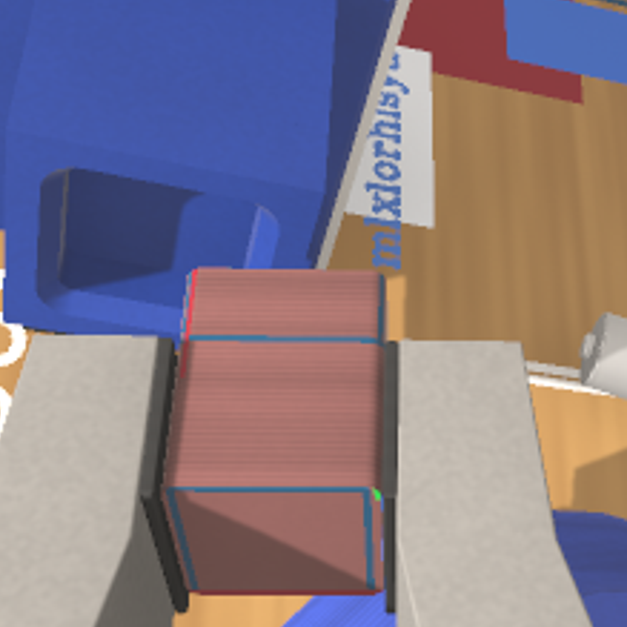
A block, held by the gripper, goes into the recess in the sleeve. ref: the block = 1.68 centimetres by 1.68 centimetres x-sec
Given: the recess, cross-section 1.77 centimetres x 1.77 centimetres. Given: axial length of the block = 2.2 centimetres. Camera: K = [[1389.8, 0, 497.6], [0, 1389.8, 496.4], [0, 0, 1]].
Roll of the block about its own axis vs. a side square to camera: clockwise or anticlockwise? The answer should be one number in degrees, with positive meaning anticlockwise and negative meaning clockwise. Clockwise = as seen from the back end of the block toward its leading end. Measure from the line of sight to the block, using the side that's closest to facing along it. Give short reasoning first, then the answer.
Across its leading end, its midline runs from [198, 331] to [387, 333]
Square to the camera, that would run from [197, 324] to [387, 340]
So it's rolled about 6° anticlockwise
=> 6
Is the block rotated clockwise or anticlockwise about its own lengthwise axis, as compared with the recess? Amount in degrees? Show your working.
Across its leading end, its midline runs from [198, 331] to [387, 333]
Matched to the recess, that would run from [198, 316] to [385, 348]
So it's rolled about 14° anticlockwise
=> anticlockwise, 14°
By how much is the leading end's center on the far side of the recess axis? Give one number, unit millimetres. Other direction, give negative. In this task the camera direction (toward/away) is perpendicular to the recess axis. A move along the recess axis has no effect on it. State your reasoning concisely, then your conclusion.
Leading end at [293, 332], recess at [154, 261]
Gap along the axis ≈ 11.0 mm
Pushed straight in, it lands at [300, 238]
Its miss has a component of 42.7 px nearer to the camera
Scale that way ≈ 6.98 px/mm
Offset = 42.7 / 6.98 = 6.1 mm
=> -6.1
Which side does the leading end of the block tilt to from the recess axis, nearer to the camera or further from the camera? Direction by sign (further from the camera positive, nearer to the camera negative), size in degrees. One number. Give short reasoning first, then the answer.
If it were straight, the block would be seen about 52° from end-on
It's seen about 50° from end-on
Its back end leans 52 - 50 = 2° nearer to the camera, so its leading end points further from the camera
=> 2
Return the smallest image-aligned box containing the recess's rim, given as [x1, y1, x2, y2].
[54, 179, 262, 332]
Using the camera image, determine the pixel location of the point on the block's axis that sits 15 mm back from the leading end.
[284, 472]
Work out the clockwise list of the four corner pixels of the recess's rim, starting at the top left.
[62, 179], [262, 217], [234, 332], [54, 301]
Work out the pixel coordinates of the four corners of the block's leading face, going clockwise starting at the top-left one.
[185, 266], [386, 270], [388, 391], [209, 389]
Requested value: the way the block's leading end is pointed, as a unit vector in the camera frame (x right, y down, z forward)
[-0.03, -0.84, 0.55]
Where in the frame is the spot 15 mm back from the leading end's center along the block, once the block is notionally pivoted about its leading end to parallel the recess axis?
[283, 475]
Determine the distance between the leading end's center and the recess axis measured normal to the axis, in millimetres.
14.5 mm
